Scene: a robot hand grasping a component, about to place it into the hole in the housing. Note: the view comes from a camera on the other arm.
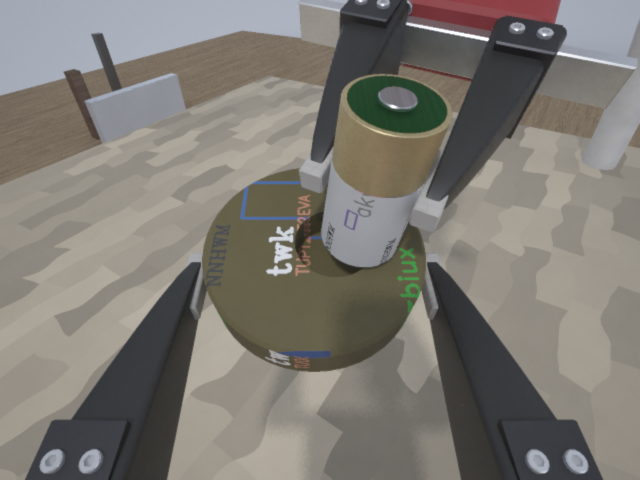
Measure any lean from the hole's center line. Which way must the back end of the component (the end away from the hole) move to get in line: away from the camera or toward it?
Toward it
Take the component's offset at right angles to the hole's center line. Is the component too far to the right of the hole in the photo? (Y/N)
Y
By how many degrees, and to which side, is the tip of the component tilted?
4° to the left
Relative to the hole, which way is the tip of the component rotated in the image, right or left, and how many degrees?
Left, 4 degrees
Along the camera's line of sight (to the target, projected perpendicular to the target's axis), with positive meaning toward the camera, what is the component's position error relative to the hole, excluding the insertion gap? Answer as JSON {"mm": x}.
{"mm": -2}
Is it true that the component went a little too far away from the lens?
Yes
